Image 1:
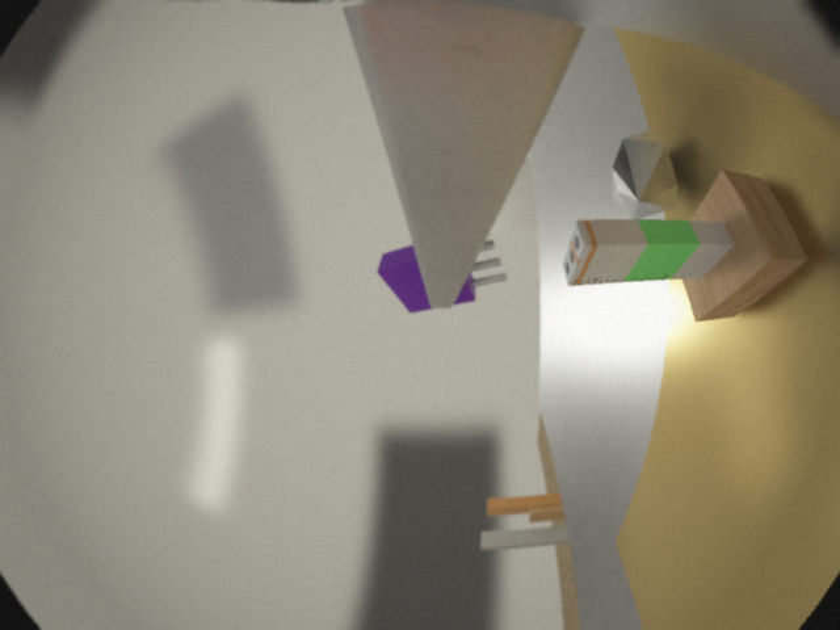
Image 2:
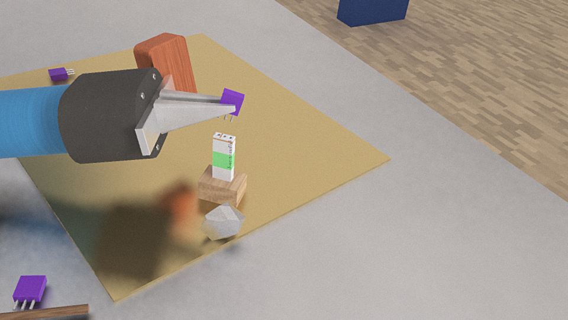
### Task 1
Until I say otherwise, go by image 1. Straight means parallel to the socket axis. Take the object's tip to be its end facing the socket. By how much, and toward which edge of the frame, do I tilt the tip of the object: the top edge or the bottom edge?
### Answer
7° toward the bottom edge
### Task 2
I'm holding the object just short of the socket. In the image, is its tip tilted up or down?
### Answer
Up
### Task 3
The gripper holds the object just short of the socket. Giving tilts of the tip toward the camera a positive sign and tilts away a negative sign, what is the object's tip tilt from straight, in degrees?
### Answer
+13°
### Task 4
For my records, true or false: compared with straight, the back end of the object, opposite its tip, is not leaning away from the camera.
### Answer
False
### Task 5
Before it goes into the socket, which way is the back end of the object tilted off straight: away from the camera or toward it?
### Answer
The back end is tilted 13° away from the camera.
